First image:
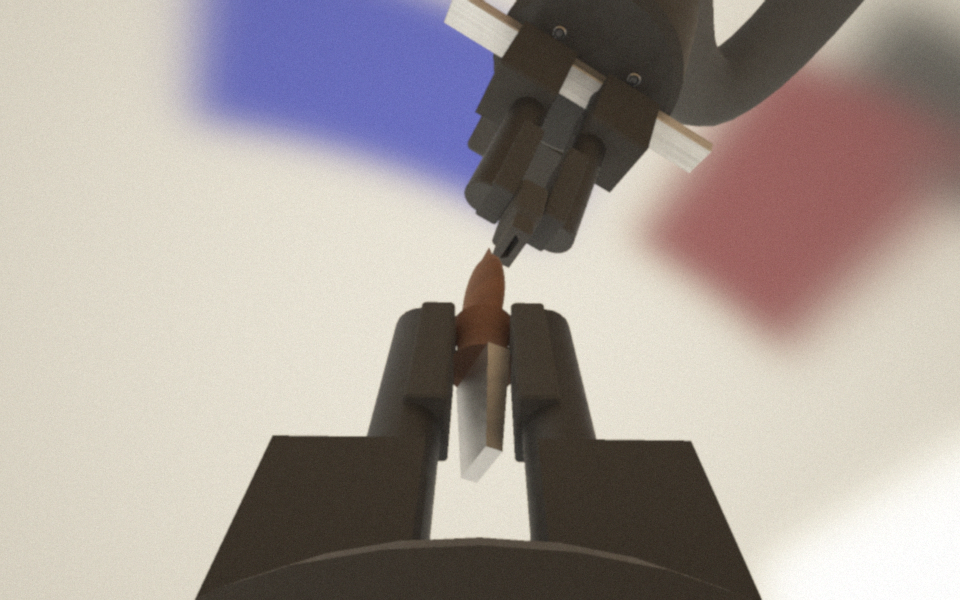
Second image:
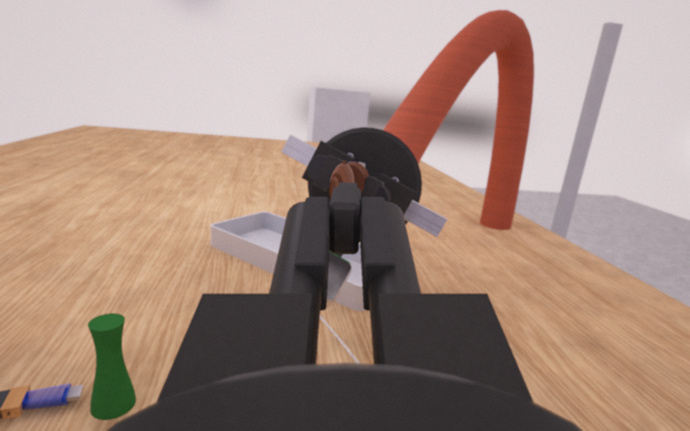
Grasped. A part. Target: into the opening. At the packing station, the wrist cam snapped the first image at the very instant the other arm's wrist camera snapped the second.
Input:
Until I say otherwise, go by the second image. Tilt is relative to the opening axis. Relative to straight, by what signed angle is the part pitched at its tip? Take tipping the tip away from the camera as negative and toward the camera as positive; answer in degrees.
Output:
+11°
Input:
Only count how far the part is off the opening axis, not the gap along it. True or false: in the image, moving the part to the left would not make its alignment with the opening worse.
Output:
False
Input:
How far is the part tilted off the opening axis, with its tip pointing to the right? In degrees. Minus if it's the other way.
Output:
-10
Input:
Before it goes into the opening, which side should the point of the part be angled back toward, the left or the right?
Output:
It should be angled back toward the right.
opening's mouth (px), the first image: (510, 247)
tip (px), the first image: (483, 261)
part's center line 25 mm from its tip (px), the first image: (482, 317)
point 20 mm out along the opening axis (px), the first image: (496, 293)
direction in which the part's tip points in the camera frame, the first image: [0.01, -0.61, 0.79]
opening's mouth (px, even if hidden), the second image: (347, 202)
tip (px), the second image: (333, 191)
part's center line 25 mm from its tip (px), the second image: (345, 183)
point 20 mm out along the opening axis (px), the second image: (350, 183)
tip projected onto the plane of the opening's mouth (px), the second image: (330, 201)
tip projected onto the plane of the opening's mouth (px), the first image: (491, 238)
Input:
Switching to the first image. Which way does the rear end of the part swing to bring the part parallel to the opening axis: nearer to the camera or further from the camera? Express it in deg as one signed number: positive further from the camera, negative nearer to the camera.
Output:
10
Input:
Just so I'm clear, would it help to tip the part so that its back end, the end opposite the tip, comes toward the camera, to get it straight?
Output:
No
